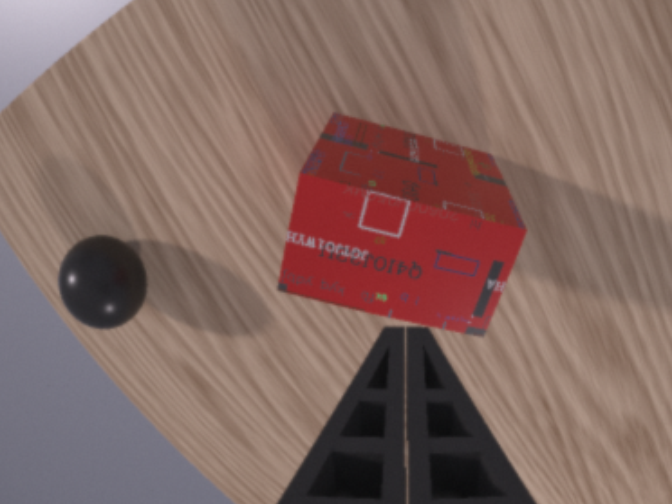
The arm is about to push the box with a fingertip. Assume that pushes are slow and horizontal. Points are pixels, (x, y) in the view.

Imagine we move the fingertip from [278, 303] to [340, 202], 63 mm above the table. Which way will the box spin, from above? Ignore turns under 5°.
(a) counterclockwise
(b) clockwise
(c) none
b
